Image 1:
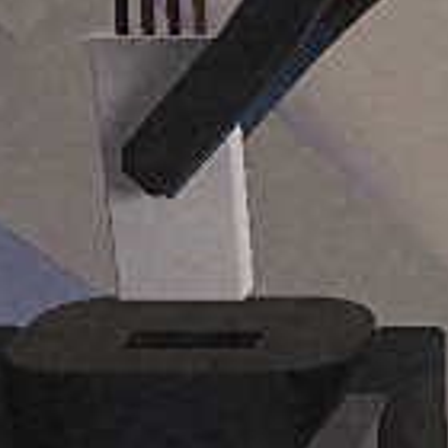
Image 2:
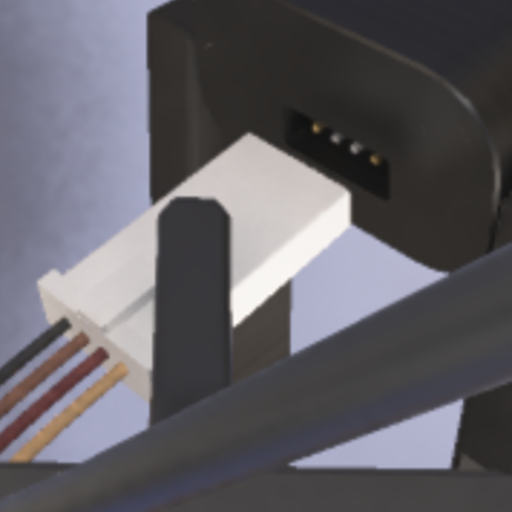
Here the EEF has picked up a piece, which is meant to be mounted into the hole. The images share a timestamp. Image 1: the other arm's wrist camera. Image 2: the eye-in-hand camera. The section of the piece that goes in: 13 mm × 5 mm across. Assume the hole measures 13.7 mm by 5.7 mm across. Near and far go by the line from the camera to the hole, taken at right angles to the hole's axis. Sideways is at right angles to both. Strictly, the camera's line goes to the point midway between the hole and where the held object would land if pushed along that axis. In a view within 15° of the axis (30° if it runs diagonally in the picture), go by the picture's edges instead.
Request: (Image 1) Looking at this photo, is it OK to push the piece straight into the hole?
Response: Yes. It's lined up and straight, so push it straight in.

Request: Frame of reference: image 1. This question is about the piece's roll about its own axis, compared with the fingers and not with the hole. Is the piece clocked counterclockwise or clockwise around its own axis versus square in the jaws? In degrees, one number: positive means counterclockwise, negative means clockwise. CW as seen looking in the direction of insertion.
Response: 10

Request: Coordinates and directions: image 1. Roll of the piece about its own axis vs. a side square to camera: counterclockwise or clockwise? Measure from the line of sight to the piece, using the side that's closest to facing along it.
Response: Clockwise
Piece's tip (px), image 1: (186, 294)
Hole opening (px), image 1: (192, 339)
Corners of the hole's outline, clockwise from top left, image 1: (134, 330), (263, 331), (252, 349), (119, 349)
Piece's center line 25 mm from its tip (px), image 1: (163, 50)
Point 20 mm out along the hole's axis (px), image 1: (175, 152)
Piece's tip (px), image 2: (299, 177)
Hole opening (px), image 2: (334, 152)
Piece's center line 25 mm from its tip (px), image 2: (108, 333)
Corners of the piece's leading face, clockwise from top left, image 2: (248, 129), (351, 188), (351, 226), (252, 166)
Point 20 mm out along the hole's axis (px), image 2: (192, 270)
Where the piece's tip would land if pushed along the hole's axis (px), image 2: (332, 149)
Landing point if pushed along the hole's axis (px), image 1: (191, 339)
